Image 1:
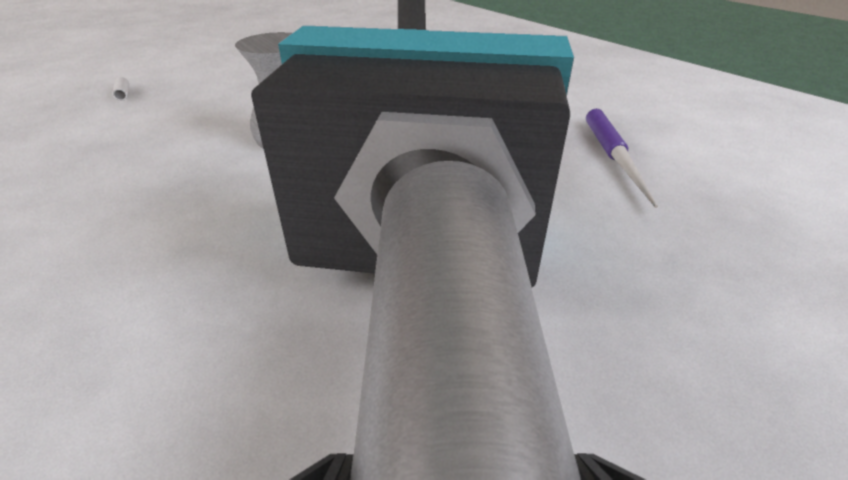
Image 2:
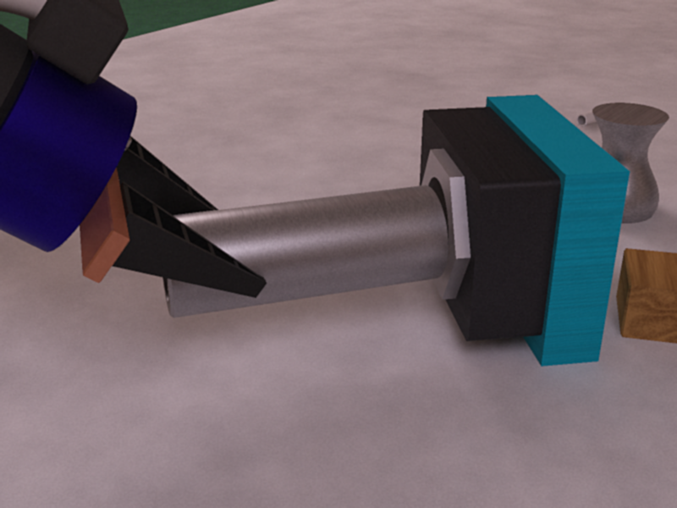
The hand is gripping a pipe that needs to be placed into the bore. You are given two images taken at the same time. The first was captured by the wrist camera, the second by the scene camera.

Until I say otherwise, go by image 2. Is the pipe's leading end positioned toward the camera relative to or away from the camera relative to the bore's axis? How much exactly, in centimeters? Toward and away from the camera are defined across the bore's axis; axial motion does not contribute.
toward, 0.39 cm

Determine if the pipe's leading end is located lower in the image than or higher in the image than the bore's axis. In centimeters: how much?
lower, 0.30 cm

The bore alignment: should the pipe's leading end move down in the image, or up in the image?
up

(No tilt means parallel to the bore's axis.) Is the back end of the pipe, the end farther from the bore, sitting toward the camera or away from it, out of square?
Toward the camera

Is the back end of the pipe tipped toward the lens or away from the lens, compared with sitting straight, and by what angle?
Toward the lens, 7°

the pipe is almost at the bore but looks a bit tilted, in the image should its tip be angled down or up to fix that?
its tip should be angled down.

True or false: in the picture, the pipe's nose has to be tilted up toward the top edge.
False
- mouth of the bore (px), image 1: [432, 206]
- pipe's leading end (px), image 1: [446, 217]
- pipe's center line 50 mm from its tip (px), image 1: [455, 350]
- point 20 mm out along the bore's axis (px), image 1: [422, 246]
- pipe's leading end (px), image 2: [429, 231]
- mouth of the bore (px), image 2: [436, 224]
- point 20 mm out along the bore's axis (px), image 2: [388, 227]
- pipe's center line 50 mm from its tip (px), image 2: [311, 247]
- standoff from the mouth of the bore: 0.40 cm
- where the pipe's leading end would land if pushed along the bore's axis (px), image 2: [439, 231]
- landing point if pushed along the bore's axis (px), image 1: [447, 210]
